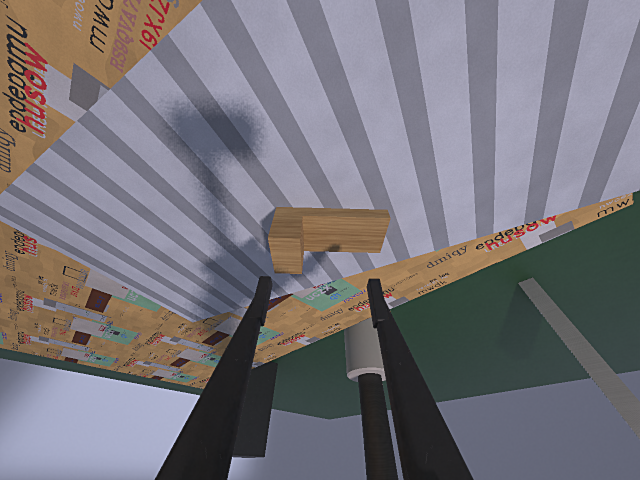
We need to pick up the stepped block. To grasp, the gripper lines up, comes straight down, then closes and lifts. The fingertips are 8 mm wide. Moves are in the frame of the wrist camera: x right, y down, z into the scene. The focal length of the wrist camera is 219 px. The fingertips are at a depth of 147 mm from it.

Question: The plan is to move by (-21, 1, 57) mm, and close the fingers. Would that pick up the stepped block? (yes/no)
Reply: no

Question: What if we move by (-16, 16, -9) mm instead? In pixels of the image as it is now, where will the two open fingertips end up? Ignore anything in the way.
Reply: (243, 308) and (344, 310)

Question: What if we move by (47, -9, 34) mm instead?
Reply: (337, 261) and (415, 263)
